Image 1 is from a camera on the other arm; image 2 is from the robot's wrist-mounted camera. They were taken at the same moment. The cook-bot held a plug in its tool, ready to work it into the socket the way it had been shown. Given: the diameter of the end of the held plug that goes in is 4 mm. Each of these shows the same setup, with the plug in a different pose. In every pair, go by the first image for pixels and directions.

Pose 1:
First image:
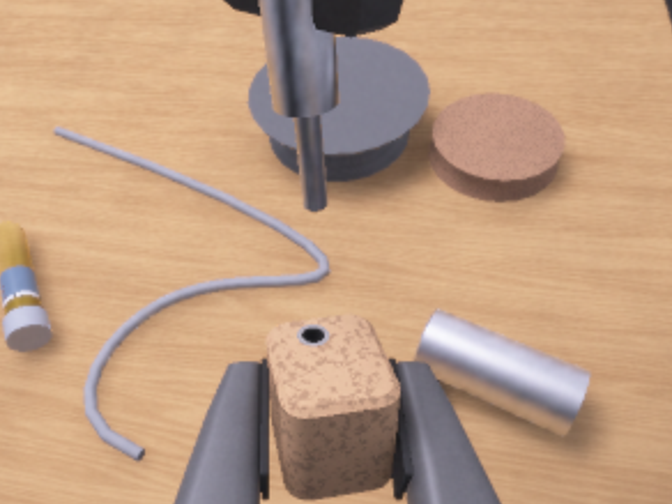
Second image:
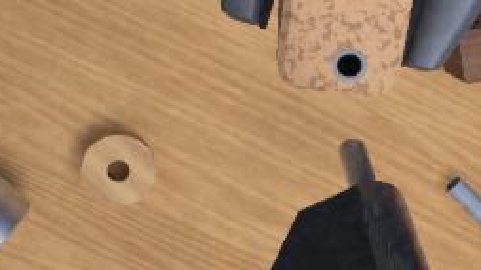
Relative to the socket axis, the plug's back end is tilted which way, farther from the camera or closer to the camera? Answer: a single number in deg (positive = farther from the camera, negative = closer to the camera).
-4

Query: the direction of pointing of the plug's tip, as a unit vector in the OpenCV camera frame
[0.12, 0.80, 0.58]

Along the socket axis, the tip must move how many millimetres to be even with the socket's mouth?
26 mm

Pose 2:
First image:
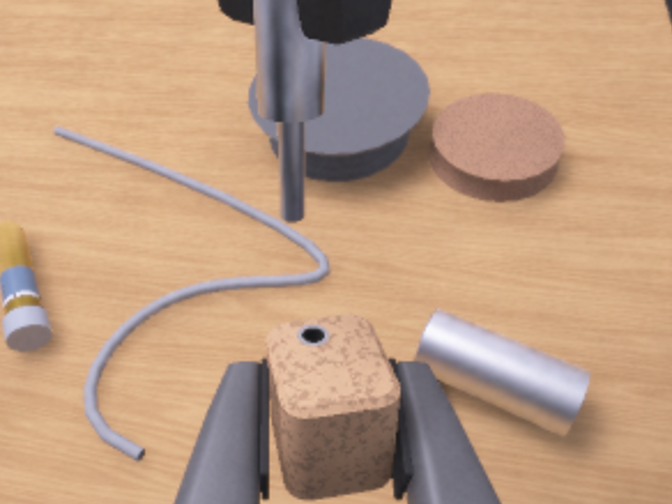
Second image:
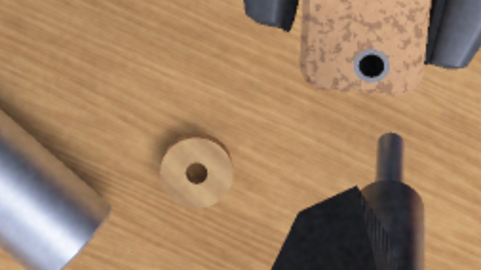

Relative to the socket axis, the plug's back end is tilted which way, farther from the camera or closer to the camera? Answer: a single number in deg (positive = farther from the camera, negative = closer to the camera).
0

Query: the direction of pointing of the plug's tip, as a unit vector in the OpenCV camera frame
[0.03, 0.85, 0.53]

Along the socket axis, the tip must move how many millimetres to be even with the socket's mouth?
25 mm

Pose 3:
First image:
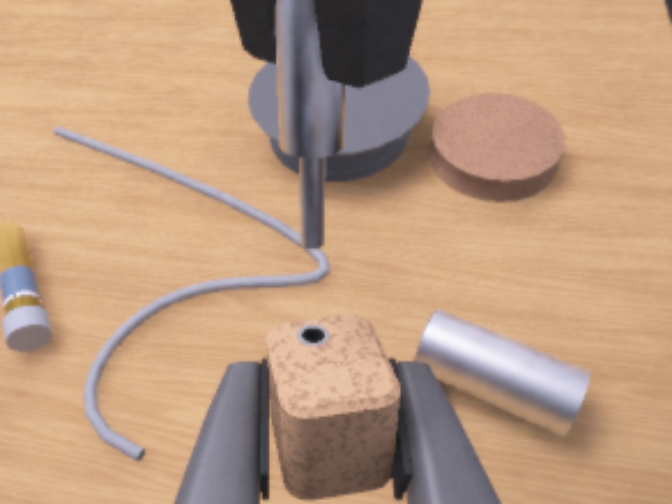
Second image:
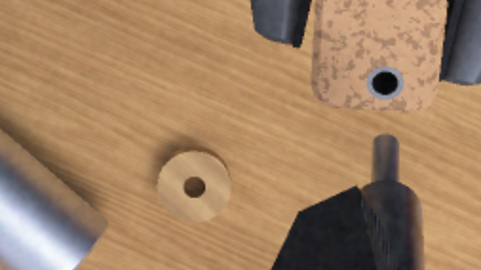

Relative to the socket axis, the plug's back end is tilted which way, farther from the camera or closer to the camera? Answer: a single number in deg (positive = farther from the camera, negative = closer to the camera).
0

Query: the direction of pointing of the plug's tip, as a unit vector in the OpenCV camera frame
[0.04, 0.84, 0.54]

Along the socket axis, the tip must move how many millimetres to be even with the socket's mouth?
20 mm

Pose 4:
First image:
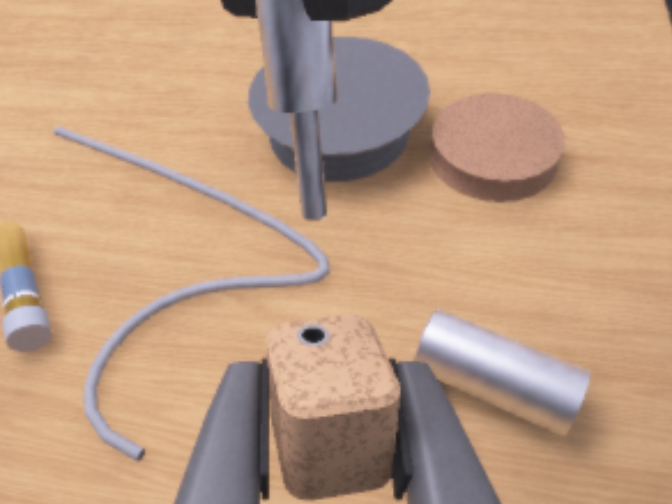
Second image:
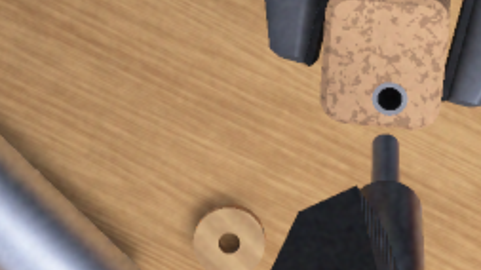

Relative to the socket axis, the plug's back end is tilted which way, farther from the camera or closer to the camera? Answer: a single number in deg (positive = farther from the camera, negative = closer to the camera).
4

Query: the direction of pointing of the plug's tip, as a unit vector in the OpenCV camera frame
[0.12, 0.88, 0.47]

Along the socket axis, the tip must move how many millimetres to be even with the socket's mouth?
27 mm

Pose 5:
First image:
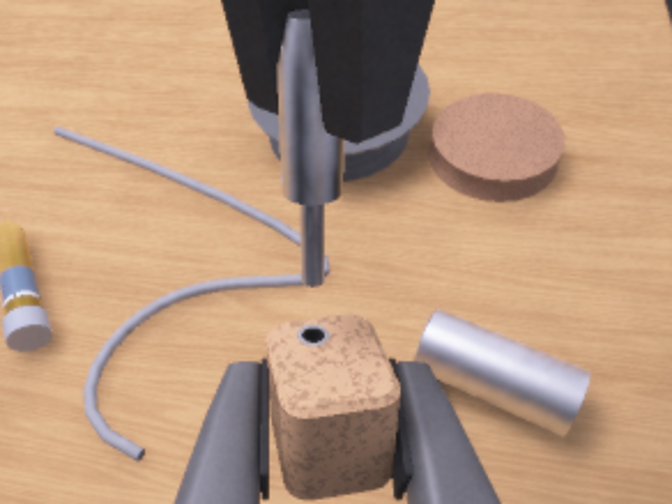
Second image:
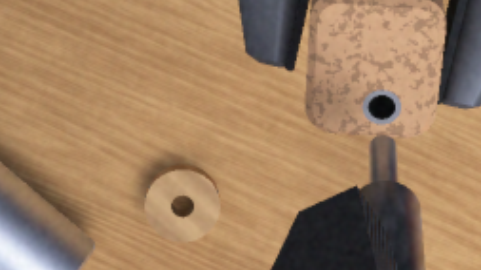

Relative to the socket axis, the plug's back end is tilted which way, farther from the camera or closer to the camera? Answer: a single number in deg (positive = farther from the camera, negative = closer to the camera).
0

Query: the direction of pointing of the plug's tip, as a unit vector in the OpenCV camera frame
[0.04, 0.84, 0.54]

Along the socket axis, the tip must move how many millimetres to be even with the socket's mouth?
12 mm

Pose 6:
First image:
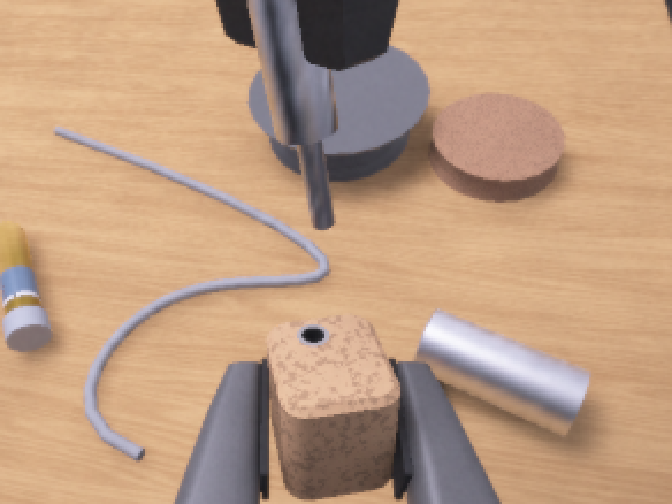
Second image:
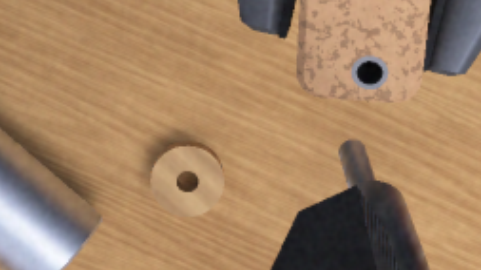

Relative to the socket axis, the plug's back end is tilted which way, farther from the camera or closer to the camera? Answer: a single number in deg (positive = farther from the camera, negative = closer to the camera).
-5

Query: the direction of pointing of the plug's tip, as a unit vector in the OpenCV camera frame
[0.19, 0.79, 0.59]

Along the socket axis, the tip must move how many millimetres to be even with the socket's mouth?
22 mm
